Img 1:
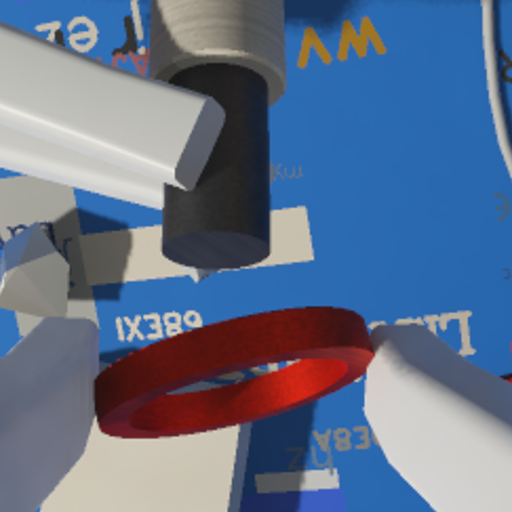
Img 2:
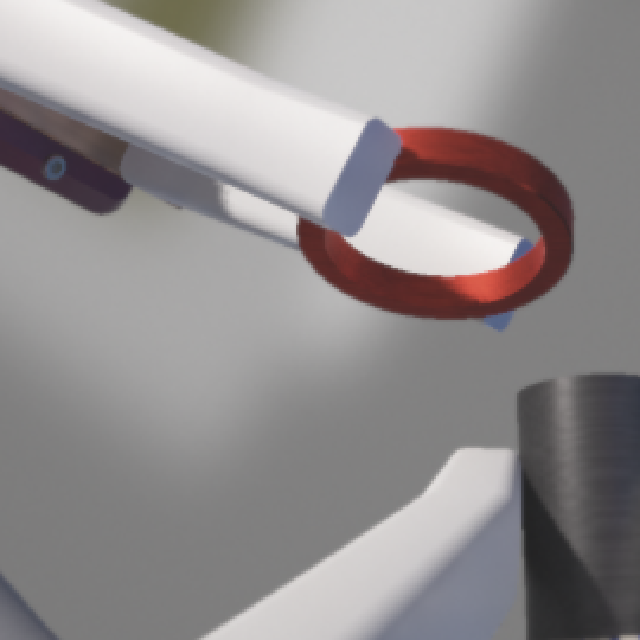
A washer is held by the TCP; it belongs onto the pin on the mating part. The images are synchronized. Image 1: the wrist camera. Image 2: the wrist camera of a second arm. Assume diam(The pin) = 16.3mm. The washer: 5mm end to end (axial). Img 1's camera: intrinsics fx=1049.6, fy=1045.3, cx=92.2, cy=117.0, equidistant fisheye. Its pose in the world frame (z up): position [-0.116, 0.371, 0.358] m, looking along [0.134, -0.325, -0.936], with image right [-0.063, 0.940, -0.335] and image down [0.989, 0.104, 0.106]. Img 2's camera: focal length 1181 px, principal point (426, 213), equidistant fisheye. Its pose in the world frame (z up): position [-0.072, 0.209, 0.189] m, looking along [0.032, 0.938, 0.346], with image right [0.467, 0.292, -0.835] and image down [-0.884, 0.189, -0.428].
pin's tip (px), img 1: (216, 251)
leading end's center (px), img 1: (228, 359)
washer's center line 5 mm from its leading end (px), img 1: (238, 397)
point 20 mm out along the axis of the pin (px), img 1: (213, 382)
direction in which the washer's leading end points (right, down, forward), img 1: [-0.19, -0.85, 0.48]
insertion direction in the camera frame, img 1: [0.06, -0.88, 0.47]
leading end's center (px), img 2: (434, 248)
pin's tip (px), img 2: (588, 392)
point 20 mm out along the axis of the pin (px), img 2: (576, 227)
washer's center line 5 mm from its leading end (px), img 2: (437, 216)
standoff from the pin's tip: 21.7 mm
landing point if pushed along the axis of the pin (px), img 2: (438, 417)
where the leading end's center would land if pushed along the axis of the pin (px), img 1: (230, 199)

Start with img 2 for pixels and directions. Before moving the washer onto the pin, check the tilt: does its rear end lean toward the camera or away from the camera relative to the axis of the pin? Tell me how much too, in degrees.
13.7° away

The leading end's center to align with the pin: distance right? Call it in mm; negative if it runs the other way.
17.4

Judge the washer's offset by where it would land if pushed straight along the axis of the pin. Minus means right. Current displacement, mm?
17.4 mm

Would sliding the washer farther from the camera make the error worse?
Yes

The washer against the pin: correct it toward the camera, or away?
toward the camera

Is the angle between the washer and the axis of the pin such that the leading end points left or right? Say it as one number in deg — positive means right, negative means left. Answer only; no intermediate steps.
-4.9
